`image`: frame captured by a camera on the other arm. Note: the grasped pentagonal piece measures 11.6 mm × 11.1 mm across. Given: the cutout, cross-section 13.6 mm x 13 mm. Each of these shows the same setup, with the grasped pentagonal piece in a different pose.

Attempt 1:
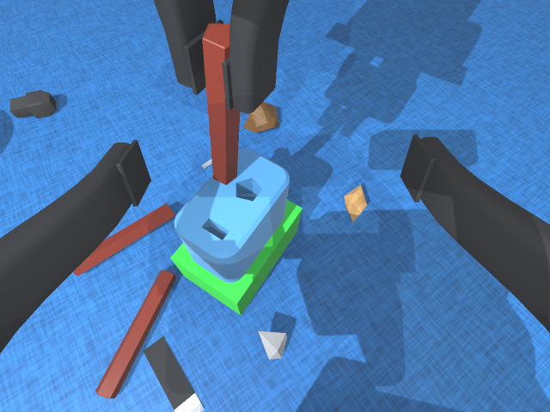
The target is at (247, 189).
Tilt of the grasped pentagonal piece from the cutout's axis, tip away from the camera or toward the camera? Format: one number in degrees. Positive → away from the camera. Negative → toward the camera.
+2.8

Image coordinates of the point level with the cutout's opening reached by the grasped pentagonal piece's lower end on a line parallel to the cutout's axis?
(224, 176)

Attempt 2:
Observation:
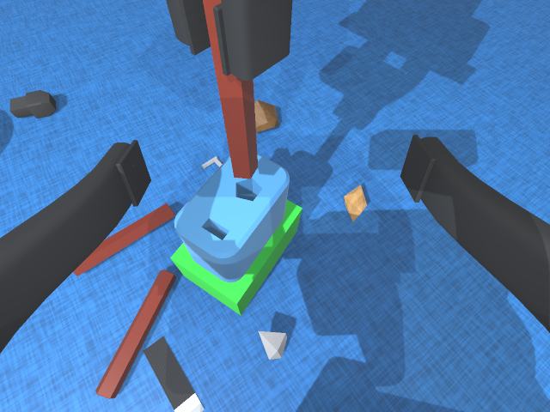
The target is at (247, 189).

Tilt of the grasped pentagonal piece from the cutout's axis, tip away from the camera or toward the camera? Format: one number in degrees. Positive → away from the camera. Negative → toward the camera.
-1.2

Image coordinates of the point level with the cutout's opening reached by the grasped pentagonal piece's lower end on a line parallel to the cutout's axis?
(246, 191)

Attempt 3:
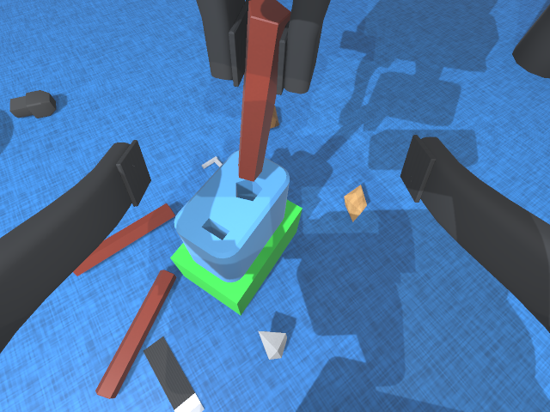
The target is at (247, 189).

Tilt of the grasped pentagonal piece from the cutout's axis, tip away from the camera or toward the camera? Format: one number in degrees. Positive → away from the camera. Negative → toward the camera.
+1.8

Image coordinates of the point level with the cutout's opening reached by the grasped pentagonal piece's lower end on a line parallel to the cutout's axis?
(249, 182)

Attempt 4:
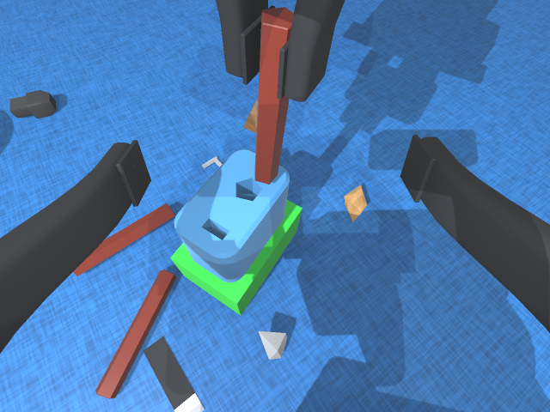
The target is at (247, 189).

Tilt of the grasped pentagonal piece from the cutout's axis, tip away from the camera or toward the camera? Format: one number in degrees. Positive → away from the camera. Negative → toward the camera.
-1.3

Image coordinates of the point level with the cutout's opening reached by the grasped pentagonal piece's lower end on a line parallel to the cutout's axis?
(264, 180)

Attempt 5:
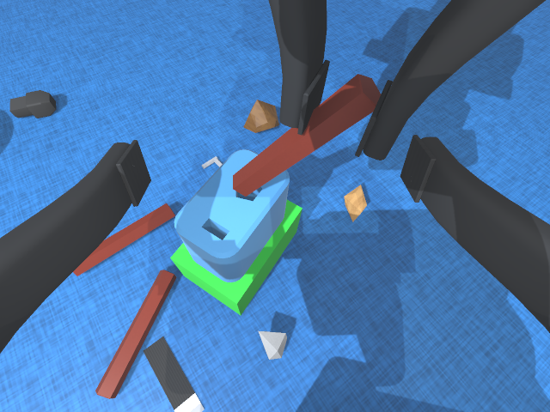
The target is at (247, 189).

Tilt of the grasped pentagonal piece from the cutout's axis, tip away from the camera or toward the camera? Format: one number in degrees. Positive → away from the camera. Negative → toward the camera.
+9.6

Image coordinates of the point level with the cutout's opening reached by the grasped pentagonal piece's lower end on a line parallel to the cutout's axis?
(242, 190)

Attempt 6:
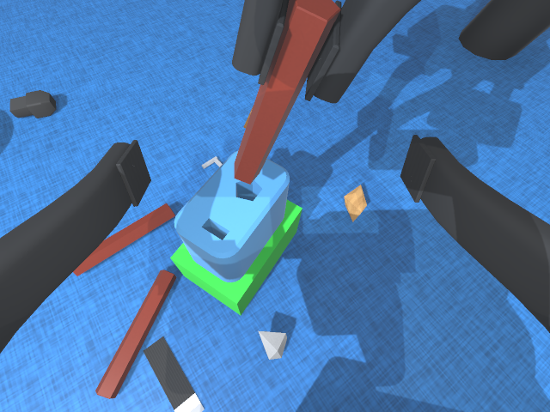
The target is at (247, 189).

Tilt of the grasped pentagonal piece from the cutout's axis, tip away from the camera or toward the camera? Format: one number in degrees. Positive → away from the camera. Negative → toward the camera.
+5.5

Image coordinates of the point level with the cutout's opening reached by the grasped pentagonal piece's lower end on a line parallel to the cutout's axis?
(247, 195)

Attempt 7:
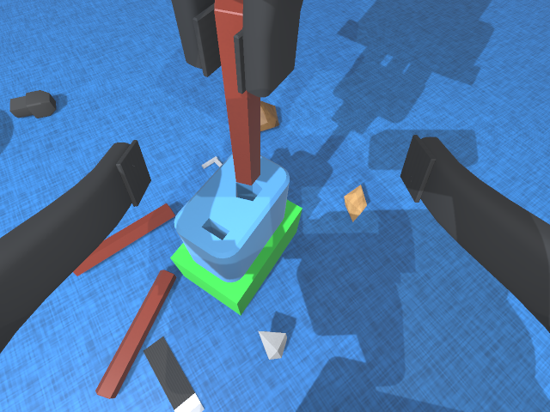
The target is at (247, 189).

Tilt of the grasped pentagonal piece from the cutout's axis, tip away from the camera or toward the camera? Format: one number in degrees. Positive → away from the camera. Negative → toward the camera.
0.0

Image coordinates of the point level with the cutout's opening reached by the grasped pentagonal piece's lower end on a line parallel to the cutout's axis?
(247, 189)

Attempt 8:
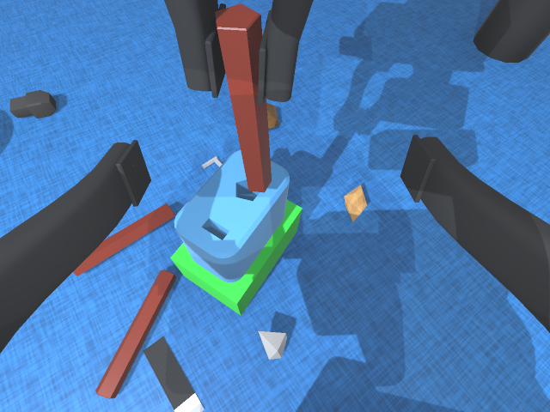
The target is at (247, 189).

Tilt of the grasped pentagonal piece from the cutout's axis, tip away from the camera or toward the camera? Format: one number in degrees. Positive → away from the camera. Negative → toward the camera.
+0.2

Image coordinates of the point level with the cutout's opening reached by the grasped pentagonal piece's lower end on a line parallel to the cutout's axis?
(258, 194)
